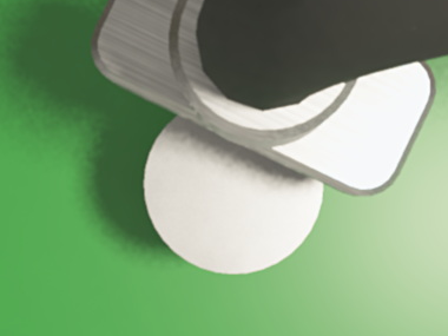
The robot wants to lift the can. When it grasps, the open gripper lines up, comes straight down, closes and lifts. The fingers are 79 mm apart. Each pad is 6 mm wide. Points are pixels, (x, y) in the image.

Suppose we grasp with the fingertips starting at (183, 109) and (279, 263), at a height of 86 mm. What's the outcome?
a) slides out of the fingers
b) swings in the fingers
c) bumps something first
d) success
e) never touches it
d
